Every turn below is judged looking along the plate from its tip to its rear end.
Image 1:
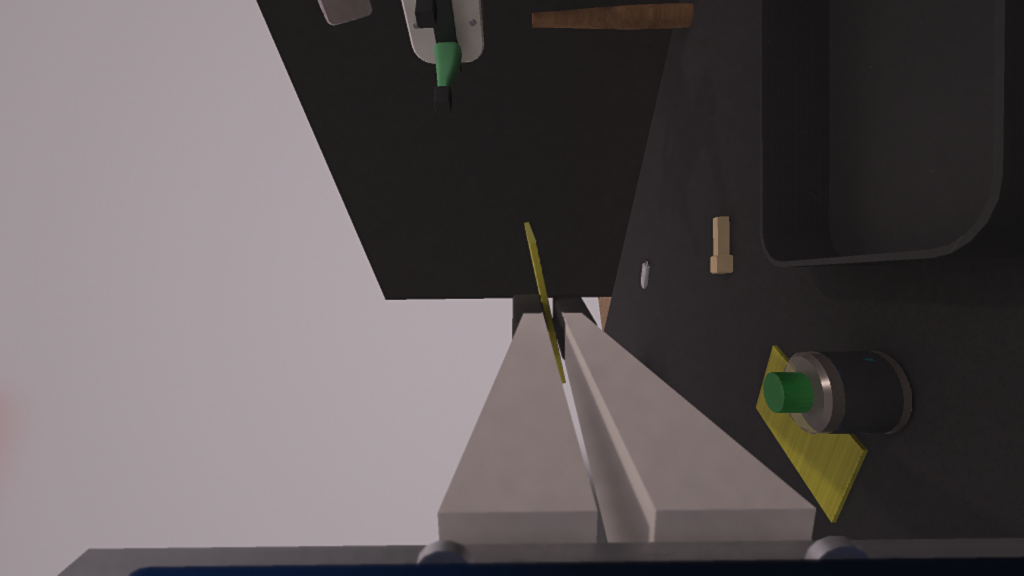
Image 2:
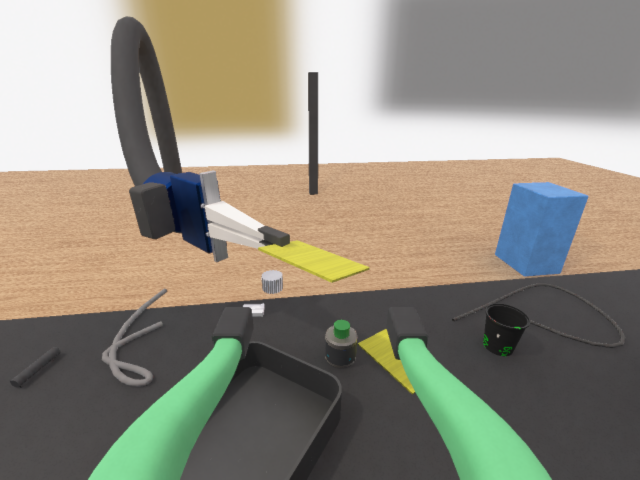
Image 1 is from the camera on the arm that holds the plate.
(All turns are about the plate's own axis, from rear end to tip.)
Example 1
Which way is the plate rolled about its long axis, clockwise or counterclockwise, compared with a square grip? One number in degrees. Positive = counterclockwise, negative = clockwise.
-11.8
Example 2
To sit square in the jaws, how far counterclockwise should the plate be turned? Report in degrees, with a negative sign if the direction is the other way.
11.8
